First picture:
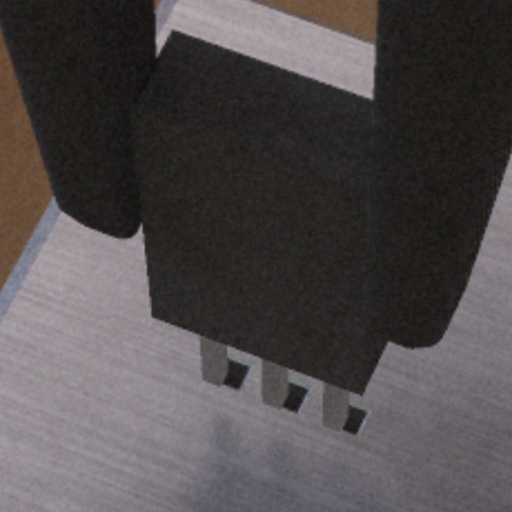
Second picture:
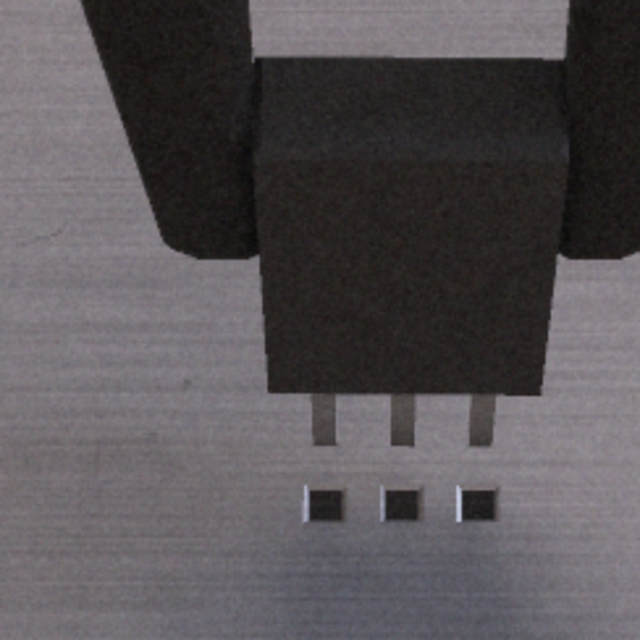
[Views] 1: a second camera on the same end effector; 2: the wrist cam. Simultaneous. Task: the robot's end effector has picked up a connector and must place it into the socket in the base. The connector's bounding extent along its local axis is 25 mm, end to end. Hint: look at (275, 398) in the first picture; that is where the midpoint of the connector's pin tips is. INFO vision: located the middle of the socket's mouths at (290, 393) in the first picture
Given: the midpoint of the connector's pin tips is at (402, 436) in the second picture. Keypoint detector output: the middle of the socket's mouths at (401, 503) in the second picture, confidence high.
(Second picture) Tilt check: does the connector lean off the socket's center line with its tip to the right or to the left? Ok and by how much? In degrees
1° left
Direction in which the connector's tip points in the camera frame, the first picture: [0.01, 0.36, 0.93]

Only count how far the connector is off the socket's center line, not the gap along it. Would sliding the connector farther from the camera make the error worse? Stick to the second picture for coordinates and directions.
Yes

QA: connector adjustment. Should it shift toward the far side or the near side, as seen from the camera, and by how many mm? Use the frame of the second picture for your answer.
Near side, 2.0 mm
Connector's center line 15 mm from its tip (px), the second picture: (407, 254)
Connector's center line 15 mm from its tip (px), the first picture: (272, 238)
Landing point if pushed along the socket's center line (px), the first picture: (274, 423)
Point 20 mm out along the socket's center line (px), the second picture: (400, 265)
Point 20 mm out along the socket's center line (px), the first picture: (295, 178)
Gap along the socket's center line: 2.7 mm
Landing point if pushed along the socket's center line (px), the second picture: (402, 464)
